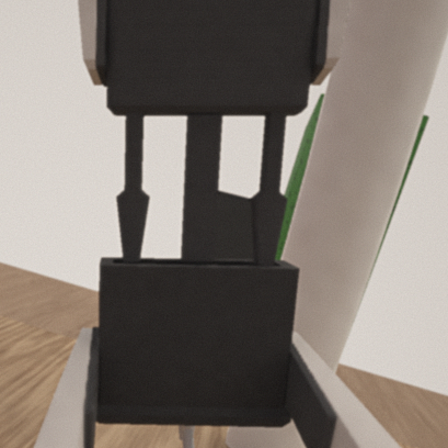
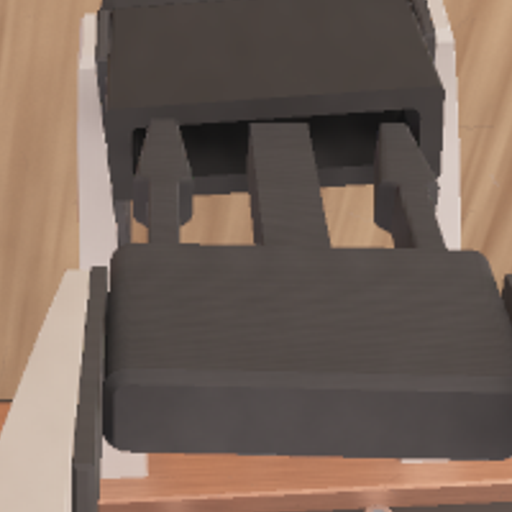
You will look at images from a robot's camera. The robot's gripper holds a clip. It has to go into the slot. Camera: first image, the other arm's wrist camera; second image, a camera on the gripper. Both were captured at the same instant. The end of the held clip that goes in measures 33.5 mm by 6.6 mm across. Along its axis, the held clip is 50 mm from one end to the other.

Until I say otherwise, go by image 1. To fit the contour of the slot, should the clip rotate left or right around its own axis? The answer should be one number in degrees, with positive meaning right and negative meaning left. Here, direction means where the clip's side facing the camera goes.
6
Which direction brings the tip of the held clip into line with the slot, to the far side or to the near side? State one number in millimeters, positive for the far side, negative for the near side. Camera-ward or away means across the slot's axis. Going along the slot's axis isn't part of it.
-0.1
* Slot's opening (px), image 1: [195, 262]
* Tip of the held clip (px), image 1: [196, 261]
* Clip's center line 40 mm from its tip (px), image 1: [207, 47]
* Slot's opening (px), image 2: [274, 145]
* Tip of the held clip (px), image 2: [276, 145]
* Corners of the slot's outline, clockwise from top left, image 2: [128, 128], [420, 108], [418, 161], [133, 181]
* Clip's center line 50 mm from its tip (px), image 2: [316, 420]
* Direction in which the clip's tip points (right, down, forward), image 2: [0.03, -0.56, 0.83]
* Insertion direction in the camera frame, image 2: [0.03, -0.57, 0.82]
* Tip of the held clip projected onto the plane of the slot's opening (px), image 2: [276, 145]
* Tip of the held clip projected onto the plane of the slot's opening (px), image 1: [196, 262]
